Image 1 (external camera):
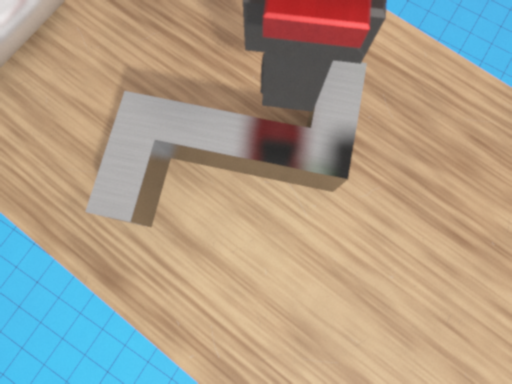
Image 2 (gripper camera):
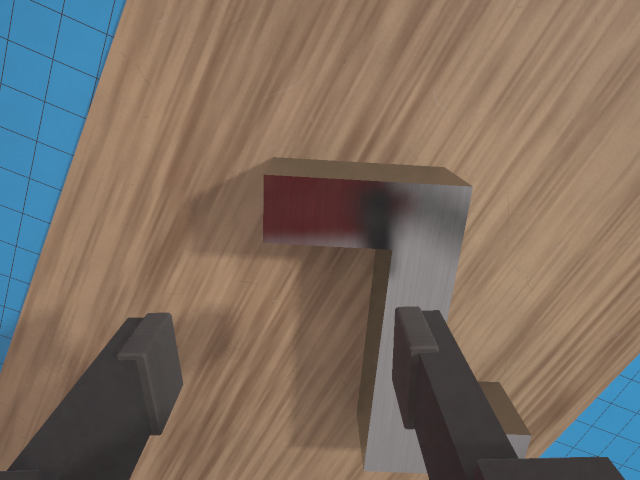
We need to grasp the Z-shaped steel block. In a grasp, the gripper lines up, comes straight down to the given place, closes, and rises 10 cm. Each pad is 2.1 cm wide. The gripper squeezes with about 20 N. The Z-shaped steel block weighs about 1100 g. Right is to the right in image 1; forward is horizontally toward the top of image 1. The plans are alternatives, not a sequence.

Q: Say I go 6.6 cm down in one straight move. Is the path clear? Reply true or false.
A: false

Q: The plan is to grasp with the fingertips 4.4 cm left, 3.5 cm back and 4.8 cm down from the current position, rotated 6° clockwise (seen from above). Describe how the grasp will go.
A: It's held firmly, and lifts cleanly.

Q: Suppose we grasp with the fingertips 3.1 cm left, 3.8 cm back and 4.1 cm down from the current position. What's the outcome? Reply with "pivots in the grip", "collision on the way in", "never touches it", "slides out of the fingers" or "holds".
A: holds

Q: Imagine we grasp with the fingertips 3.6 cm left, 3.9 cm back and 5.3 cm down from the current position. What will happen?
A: It's held firmly, and lifts cleanly.

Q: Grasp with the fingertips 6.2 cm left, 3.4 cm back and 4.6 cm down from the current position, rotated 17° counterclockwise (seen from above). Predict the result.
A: It swings in the fingers, since they grip too far from its center of mass.

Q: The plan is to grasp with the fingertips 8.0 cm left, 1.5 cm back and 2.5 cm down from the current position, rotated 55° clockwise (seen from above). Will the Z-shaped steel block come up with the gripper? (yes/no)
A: no
